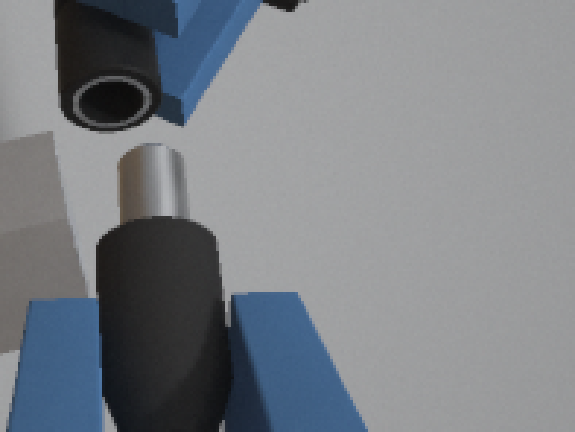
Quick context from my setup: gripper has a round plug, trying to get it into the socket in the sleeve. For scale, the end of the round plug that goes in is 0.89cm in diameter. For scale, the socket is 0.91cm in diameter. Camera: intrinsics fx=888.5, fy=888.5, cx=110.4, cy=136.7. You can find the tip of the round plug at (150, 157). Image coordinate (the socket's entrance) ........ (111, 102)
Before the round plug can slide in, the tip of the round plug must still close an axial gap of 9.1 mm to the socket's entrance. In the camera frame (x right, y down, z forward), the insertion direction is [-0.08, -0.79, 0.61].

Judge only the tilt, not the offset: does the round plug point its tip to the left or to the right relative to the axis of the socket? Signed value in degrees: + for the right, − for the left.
3
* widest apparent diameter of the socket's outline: 66 px
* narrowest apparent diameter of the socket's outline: 42 px
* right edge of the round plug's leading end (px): (173, 155)
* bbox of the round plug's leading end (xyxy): [127, 142, 173, 170]
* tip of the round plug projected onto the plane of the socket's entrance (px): (143, 104)
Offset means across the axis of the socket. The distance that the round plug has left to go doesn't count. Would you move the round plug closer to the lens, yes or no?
Yes
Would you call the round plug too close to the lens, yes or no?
No
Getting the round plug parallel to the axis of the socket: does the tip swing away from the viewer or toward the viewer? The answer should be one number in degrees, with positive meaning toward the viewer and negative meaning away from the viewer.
0
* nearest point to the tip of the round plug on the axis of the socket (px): (117, 155)
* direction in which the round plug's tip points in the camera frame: [-0.03, -0.79, 0.61]
